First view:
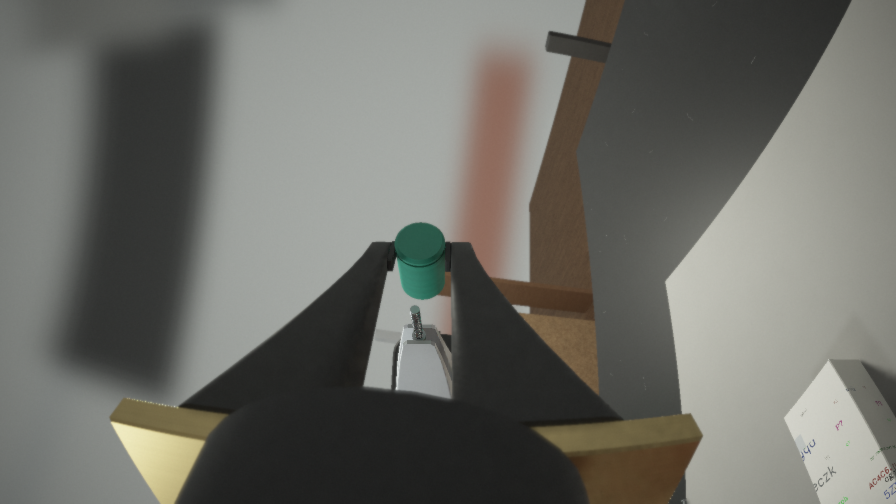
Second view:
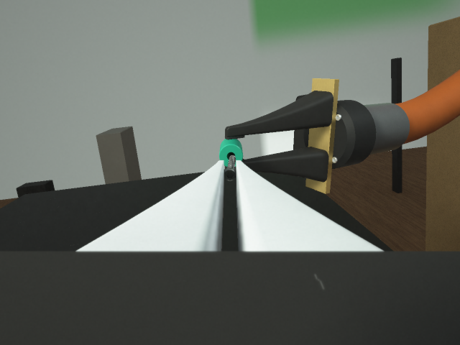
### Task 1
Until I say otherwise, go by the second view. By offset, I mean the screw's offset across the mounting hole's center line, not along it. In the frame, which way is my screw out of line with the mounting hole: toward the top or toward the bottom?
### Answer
top
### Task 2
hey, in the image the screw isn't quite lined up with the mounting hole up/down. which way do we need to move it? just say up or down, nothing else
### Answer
down
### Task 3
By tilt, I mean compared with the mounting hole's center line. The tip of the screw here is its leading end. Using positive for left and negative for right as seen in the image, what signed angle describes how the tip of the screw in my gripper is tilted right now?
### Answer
-3°
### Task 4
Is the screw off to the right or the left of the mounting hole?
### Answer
It's off to the right.
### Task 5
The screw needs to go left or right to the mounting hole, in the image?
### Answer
Left
